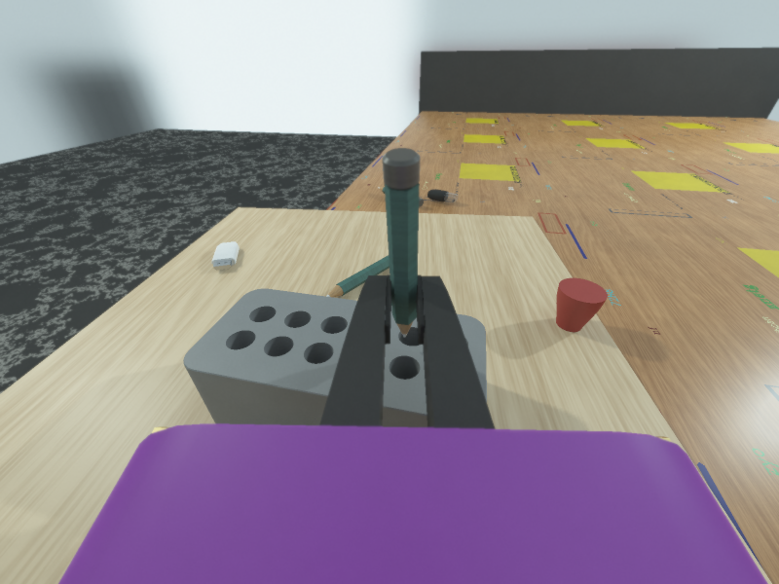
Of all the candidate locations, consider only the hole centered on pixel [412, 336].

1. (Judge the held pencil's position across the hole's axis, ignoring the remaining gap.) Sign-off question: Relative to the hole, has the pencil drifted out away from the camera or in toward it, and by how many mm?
In toward the camera, 7.4 mm

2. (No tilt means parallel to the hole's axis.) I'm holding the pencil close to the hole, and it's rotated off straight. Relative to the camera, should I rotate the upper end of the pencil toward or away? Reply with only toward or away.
away

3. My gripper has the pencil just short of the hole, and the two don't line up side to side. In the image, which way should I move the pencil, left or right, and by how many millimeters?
Right, 3.6 mm

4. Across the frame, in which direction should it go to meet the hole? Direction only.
right

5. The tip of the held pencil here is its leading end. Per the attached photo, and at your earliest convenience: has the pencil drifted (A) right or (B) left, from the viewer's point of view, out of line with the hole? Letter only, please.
B
